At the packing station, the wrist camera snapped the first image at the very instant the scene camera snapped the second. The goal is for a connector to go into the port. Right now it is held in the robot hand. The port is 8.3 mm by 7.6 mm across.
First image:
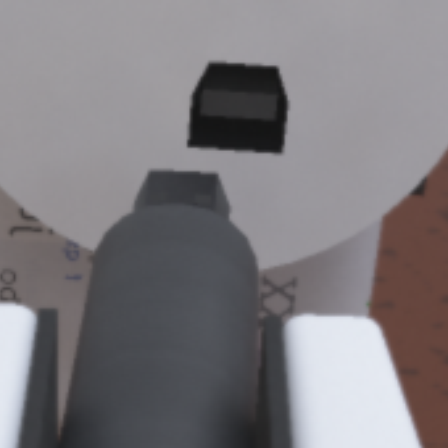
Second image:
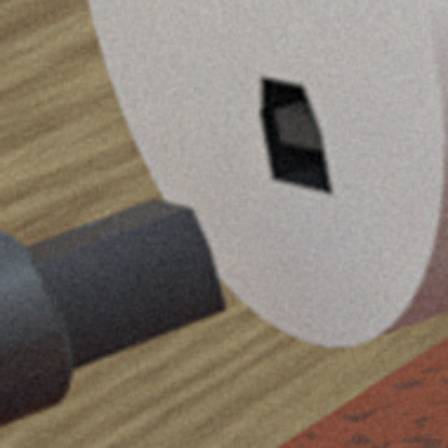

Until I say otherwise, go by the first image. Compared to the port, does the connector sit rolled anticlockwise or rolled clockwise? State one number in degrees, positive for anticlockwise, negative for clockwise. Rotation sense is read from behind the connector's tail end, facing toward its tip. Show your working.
Across its tip, its midline runs from [134, 208] to [229, 213]
Matched to the port, that would run from [134, 206] to [229, 214]
So it's rolled about 2° anticlockwise
So: 2

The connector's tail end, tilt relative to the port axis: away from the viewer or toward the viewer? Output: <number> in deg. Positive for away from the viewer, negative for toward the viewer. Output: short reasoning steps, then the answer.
Tip at [181, 210]
30 mm back along its center line: [163, 390]
If it were straight, that would be at [181, 367]
The difference has a component of 22.7 px away from the viewer
At about 13.03 px/mm, that's 22.7 / 13.03 = 1.7 mm
Its tail end leans asin(1.7 / 30) = 3° that way, so its tip points toward the viewer
So: 3

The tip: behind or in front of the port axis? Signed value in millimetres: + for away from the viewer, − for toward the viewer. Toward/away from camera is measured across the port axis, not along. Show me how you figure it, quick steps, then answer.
The first image: tip at [181, 210], port at [239, 107]
The second image: tip at [189, 251], port at [292, 134]
Let g be the gap along the axis, d the offset away from the first image's camera, and s the offset to the right in the first image
s ≈ -5.1 mm
In the first image it looks 7.9 mm out along the axis: 0.3 g + 0.95 d + 0.05 s = 7.9
In the second image it looks 8.9 mm out along the axis: 0.89 g + 0.06 d - 0.45 s = 8.9
Solving: g = 7.0 mm, d = 6.4 mm
So: 6.4

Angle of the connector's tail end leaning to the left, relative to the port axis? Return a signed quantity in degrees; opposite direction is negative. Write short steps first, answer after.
Tip at [181, 210]
30 mm back along its center line: [163, 390]
If it were straight, that would be at [181, 367]
The difference has a component of 19.0 px to the left
At about 14.45 px/mm, that's 19.0 / 14.45 = 1.3 mm
Its tail end leans asin(1.3 / 30) = 2° that way, so its tip points to the right
So: 2

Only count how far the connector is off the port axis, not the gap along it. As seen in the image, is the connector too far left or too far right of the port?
Too far left
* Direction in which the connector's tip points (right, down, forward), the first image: [0.06, -0.56, 0.83]
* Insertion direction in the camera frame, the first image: [0.02, -0.50, 0.86]
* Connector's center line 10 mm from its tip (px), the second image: [55, 302]
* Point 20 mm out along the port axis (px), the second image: [22, 216]
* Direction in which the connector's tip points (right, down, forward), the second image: [0.77, -0.32, 0.56]
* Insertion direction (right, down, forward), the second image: [0.75, -0.27, 0.60]
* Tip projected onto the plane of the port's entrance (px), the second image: [278, 223]
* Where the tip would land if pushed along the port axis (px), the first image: [182, 182]
